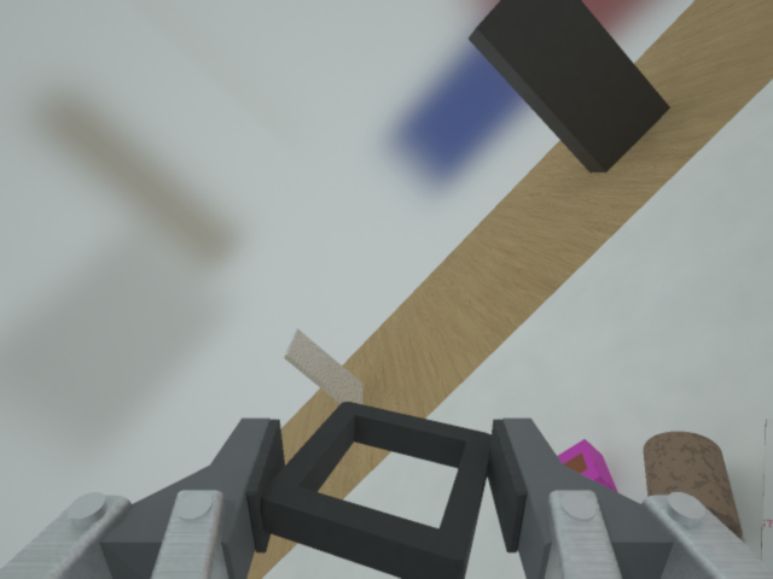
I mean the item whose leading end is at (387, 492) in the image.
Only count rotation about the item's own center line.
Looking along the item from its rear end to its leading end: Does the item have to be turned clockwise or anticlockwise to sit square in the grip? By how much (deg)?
Anticlockwise, 19°
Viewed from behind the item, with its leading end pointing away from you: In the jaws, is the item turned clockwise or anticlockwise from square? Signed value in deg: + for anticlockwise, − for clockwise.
-19
